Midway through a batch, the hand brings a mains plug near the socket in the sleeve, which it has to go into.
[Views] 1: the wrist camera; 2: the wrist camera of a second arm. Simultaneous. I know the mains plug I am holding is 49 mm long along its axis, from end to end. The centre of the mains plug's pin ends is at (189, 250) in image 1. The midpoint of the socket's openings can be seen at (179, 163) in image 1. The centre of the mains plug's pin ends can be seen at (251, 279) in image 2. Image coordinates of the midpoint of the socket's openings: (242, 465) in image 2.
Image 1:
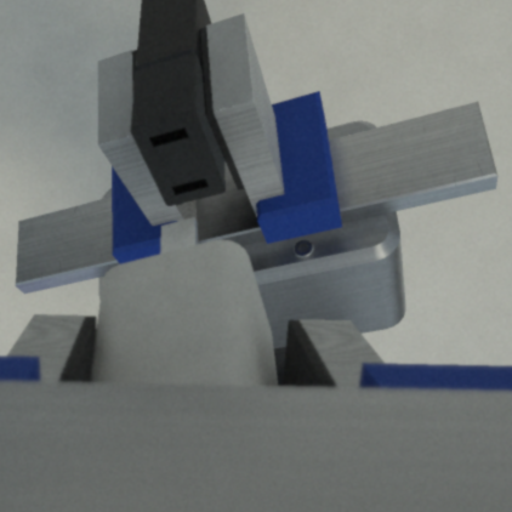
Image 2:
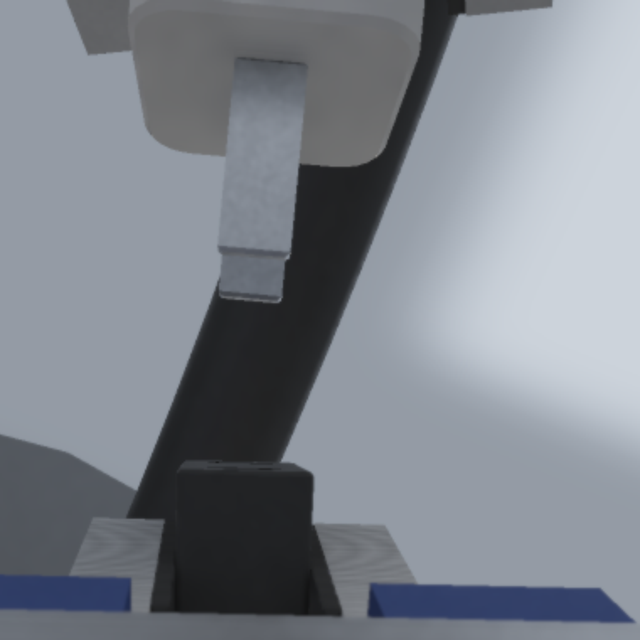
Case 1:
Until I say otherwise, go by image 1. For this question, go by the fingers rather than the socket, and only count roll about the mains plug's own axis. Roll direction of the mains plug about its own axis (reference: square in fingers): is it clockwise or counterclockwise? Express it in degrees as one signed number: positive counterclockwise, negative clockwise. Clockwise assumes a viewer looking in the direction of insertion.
19
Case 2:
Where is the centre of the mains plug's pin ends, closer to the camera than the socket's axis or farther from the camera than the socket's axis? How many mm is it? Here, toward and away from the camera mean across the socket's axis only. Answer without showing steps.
5.6 mm farther
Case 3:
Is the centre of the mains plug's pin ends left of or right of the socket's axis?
right
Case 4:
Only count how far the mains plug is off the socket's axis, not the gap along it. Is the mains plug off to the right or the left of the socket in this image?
The right
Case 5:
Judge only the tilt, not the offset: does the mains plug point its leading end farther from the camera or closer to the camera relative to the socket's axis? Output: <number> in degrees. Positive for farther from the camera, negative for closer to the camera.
10
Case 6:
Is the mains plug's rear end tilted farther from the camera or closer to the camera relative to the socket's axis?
closer
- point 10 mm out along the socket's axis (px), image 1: (179, 199)
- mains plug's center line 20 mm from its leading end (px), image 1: (190, 323)
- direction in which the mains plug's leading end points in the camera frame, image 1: [0.02, -0.74, 0.67]
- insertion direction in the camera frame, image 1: [0.03, -0.85, 0.53]
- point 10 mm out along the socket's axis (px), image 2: (245, 365)
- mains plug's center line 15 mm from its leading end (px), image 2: (266, 117)
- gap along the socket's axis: 17.5 mm
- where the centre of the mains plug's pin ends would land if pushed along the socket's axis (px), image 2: (245, 468)
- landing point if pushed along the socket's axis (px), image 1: (190, 185)
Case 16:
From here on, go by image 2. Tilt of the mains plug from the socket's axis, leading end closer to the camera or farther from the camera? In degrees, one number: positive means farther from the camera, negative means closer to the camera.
-10
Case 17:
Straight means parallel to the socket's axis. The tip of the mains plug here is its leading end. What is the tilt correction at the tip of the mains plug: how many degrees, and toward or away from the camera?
10° away from the camera
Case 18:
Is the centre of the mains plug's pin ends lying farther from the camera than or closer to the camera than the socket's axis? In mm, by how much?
6.0 mm closer
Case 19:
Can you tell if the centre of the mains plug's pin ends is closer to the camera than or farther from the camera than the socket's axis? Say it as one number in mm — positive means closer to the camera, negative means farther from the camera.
6.0
